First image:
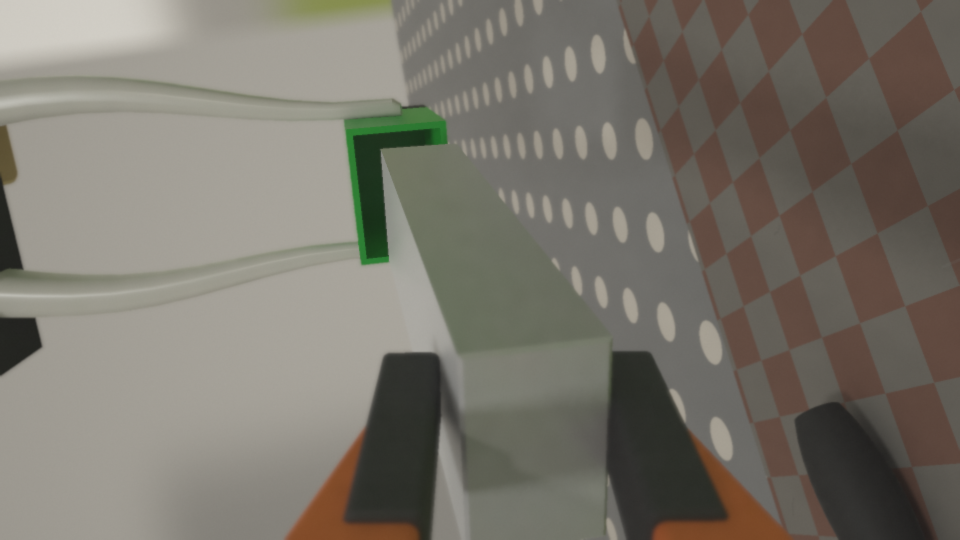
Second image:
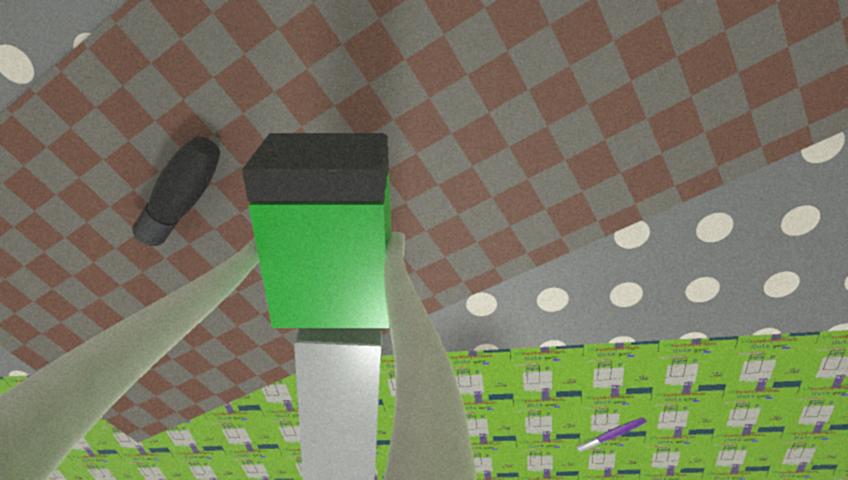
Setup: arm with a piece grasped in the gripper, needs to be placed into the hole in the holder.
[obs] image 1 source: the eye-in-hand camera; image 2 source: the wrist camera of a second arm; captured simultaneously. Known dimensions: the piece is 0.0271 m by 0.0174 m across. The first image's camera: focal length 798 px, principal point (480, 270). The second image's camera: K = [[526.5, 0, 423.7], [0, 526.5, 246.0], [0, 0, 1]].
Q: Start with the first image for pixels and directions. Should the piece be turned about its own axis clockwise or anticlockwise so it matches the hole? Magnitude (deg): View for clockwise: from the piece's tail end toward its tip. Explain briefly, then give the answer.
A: Across its tip, its midline runs from (387, 205) to (456, 199)
Matched to the hole, that would run from (387, 206) to (456, 199)
So it's rolled about 1° clockwise
=> Anticlockwise, 1 degree
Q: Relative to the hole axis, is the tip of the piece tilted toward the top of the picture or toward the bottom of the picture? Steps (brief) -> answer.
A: Tip at (422, 202)
50 mm back along its center line: (457, 280)
If it were straight, that would be at (452, 258)
The difference has a component of 21.8 px toward the bottom of the picture
At about 5.46 px/mm, that's 21.8 / 5.46 = 4.0 mm
Its tail end leans asin(4.0 / 50) = 5° that way, so its tip points toward the top of the picture
=> Up
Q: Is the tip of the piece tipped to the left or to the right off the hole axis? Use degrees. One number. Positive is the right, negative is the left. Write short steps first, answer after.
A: Tip at (422, 202)
50 mm back along its center line: (457, 280)
If it were straight, that would be at (452, 258)
The difference has a component of 4.8 px to the right
At about 5.64 px/mm, that's 4.8 / 5.64 = 0.9 mm
Its tail end leans asin(0.9 / 50) = 1° that way, so its tip points to the left
=> -1
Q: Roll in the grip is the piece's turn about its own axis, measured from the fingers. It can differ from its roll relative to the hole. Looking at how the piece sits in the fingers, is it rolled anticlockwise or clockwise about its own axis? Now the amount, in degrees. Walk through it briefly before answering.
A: Across its tip, its midline runs from (387, 205) to (456, 199)
Square in the fingers, that would run from (387, 204) to (456, 200)
So it's rolled about 2° anticlockwise
=> Anticlockwise, 2 degrees
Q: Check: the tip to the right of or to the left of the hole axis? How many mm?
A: Right, 3.5 mm
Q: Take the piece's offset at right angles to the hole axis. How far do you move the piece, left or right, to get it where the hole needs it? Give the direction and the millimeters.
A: 3.5 mm left
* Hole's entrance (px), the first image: (402, 194)
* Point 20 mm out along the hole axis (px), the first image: (410, 210)
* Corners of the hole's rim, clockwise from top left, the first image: (352, 135), (440, 127), (450, 249), (366, 258)
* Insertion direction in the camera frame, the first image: [-0.18, -0.28, 0.95]
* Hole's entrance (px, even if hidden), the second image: (336, 302)
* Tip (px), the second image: (340, 325)
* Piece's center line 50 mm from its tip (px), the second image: (341, 427)
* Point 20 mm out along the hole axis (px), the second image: (341, 351)
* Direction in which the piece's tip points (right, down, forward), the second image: [0.08, -0.85, -0.52]
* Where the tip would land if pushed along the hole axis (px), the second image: (337, 296)
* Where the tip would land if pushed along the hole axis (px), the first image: (416, 193)
